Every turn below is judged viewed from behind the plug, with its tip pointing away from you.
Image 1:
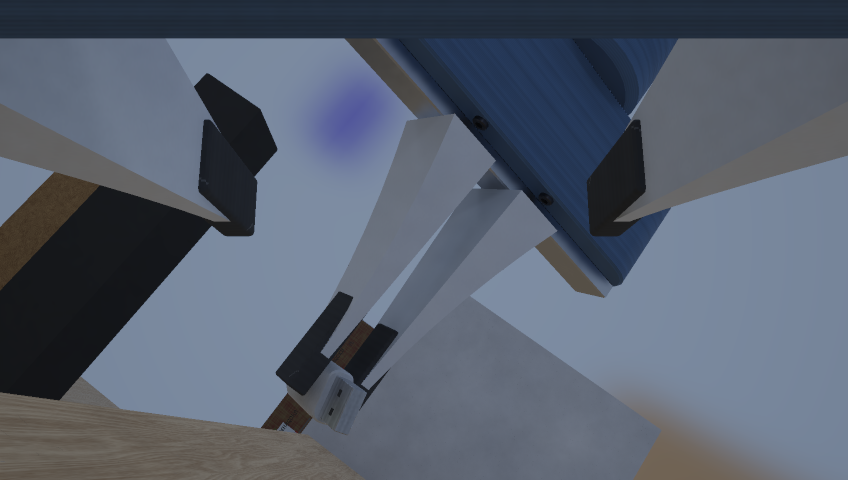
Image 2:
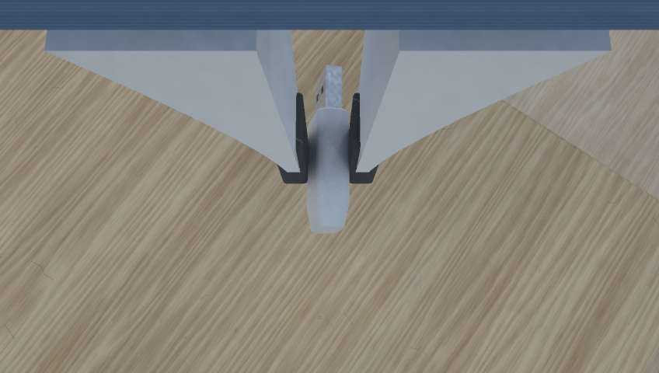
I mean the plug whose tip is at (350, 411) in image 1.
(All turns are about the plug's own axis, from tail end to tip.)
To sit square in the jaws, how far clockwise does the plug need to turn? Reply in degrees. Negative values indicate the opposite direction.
-14
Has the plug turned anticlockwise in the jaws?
no
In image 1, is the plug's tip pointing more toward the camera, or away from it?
toward
